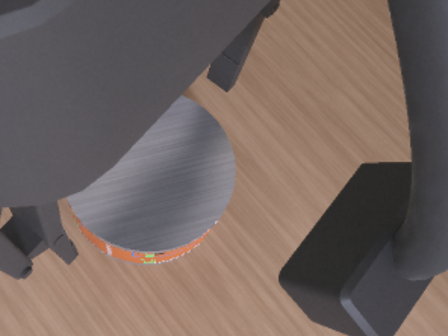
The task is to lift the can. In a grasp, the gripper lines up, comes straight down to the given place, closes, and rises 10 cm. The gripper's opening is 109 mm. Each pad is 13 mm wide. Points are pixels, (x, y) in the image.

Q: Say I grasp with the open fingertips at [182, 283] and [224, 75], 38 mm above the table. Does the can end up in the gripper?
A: No
